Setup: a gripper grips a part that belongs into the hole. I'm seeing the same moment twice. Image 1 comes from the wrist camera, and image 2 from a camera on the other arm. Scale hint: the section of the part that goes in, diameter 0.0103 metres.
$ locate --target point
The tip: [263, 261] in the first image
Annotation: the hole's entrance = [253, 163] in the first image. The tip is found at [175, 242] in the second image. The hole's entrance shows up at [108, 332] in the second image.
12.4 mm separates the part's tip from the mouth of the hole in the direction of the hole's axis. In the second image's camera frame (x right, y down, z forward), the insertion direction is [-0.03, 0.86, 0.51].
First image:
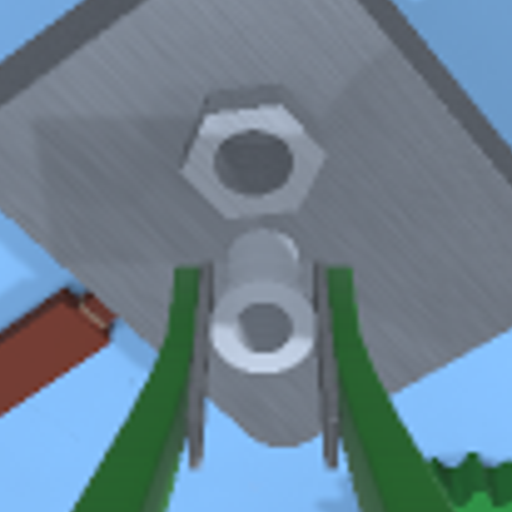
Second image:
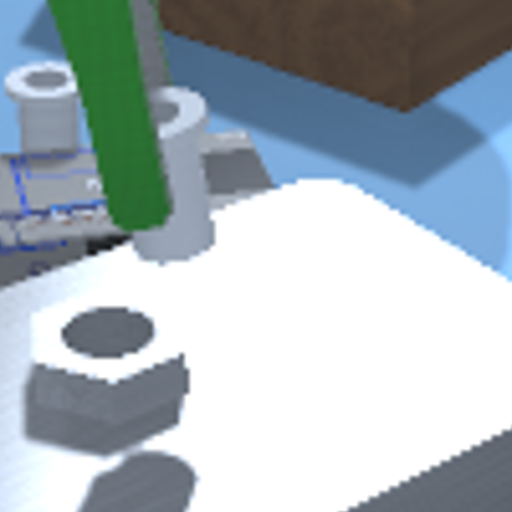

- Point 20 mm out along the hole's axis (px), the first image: [253, 246]
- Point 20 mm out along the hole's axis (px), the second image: [102, 192]
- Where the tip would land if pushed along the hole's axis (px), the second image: [177, 326]
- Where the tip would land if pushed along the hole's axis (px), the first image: [262, 210]
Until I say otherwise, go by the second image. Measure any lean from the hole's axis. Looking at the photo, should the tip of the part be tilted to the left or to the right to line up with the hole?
To the left.
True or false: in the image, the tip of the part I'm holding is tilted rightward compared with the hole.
True
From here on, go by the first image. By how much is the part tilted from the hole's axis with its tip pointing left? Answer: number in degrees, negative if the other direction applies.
0
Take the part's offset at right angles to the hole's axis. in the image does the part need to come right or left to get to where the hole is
left
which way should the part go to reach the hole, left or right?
left
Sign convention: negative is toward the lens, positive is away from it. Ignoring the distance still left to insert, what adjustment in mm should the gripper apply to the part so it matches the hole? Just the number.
-8.6
